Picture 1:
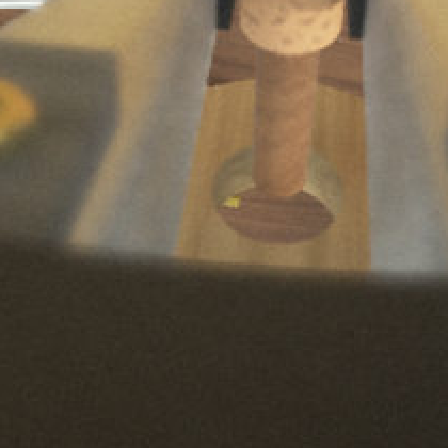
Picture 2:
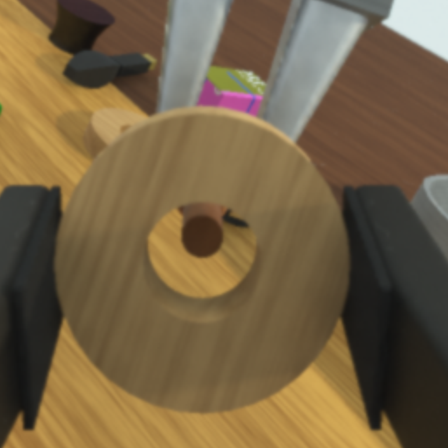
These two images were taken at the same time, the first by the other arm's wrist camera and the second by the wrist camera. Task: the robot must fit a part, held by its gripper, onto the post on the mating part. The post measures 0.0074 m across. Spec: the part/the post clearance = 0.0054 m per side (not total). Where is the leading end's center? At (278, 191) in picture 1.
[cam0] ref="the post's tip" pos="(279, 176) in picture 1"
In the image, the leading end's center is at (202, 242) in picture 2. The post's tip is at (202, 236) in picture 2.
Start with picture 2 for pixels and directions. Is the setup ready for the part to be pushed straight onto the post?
Yes. It's lined up and straight, so push it straight on.
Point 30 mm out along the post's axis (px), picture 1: (271, 291)
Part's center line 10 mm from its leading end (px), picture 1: (275, 232)
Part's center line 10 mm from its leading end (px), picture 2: (202, 262)
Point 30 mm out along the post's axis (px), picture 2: (202, 304)
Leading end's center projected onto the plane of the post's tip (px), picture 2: (202, 236)
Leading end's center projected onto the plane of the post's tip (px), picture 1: (279, 176)
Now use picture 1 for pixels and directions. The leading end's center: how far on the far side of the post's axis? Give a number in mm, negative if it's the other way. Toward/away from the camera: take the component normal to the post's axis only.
0.0
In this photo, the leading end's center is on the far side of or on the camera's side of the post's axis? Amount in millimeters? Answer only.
0.0 mm
